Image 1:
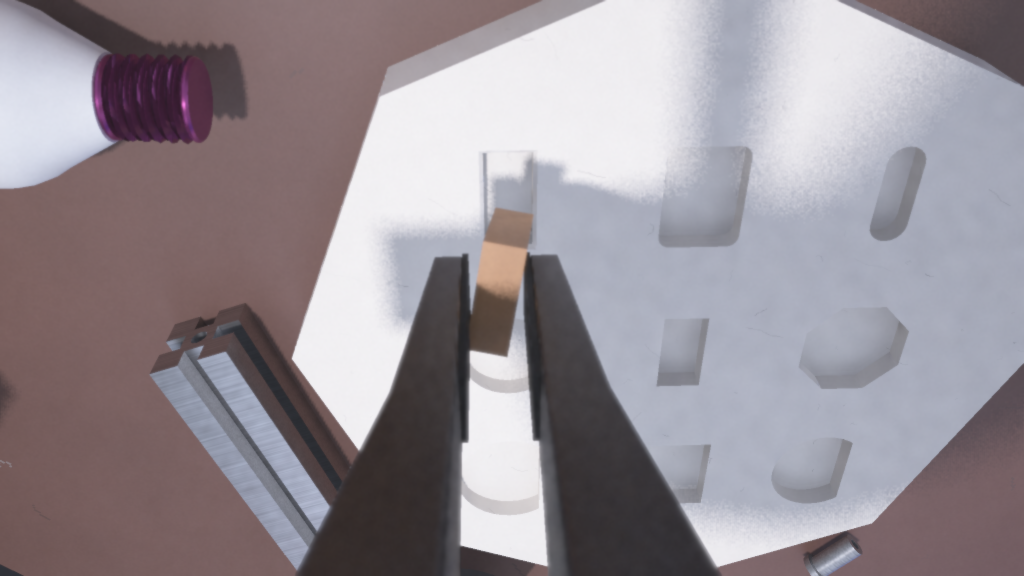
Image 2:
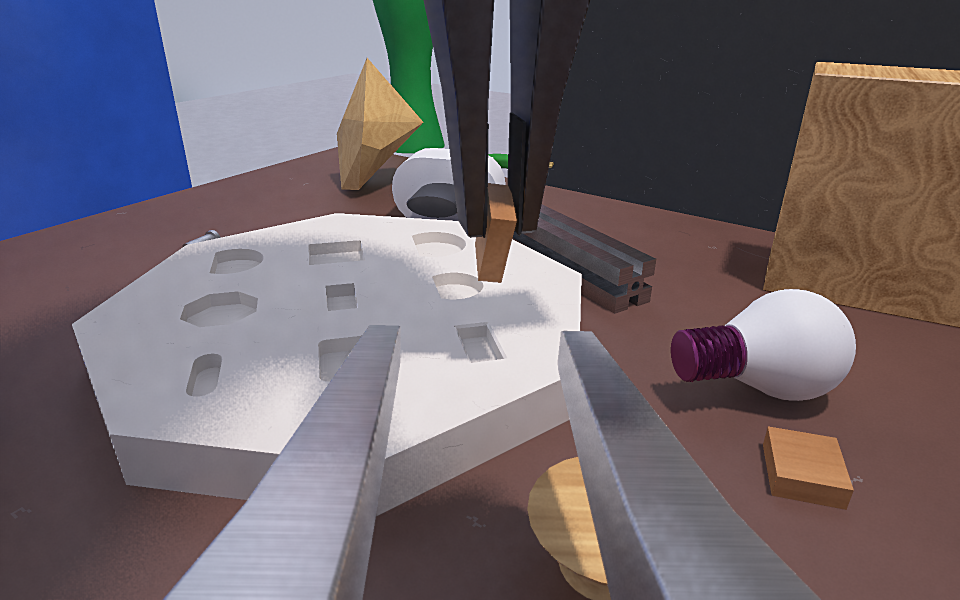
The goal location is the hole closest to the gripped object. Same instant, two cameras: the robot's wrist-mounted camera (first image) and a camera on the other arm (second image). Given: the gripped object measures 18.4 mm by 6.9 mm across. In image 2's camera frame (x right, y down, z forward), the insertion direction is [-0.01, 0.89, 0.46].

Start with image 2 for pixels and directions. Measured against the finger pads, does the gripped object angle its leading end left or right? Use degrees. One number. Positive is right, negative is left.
-6
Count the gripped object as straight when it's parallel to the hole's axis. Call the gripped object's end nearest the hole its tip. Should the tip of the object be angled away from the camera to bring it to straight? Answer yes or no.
no
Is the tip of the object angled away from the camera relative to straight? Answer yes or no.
yes
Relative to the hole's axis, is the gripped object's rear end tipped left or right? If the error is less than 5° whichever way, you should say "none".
right
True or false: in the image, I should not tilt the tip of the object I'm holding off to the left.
True
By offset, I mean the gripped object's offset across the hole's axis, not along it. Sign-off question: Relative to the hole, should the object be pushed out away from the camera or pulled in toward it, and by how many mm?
Out away from the camera, 3 mm
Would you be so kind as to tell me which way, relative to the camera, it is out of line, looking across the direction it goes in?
Toward the camera
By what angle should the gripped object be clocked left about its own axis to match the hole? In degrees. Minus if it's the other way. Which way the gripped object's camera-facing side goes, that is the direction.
-9
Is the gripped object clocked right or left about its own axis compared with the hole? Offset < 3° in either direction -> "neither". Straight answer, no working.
left
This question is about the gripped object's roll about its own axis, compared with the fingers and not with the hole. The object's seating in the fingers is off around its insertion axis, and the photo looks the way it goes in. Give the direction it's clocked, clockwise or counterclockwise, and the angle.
clockwise, 10°
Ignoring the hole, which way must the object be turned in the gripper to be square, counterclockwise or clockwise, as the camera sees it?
It must be turned counterclockwise in the gripper.
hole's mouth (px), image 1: (508, 201)
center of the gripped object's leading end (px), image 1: (506, 259)
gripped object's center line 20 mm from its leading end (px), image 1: (496, 297)
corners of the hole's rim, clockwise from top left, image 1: (482, 154), (533, 153), (532, 246), (484, 246)
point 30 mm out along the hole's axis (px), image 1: (513, 278)
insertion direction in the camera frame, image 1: [-0.04, -0.56, 0.83]
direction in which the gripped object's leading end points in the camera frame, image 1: [0.07, -0.34, 0.94]
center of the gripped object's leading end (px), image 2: (487, 262)
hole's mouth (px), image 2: (479, 341)
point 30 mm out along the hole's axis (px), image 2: (480, 256)
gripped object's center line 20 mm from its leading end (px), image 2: (500, 205)
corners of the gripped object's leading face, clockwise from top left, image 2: (474, 243), (496, 245), (501, 283), (478, 280)
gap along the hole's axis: 30 mm
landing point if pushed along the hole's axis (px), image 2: (486, 347)
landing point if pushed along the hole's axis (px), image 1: (502, 185)
